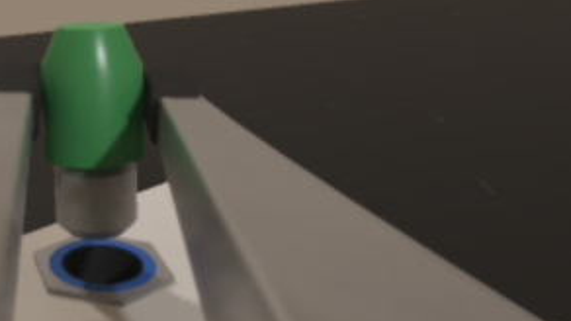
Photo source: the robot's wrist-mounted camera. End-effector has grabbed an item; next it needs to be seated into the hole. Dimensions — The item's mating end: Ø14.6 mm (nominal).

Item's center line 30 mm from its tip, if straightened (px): (105, 68)
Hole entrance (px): (102, 263)
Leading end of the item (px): (97, 229)

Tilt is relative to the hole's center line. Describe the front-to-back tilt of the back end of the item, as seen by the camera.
Leaning away from the camera
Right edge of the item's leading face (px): (125, 229)
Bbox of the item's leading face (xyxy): [69, 220, 125, 240]
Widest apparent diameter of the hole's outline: 83 px
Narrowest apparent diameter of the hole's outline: 40 px
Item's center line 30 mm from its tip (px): (91, 65)
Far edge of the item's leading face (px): (98, 220)
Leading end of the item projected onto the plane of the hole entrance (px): (95, 267)

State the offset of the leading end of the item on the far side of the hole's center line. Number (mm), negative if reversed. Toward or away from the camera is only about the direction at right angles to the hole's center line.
-1

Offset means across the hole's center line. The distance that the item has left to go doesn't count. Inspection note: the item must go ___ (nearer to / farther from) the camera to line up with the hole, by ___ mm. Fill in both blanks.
Farther from, 1 mm
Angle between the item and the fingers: 96°
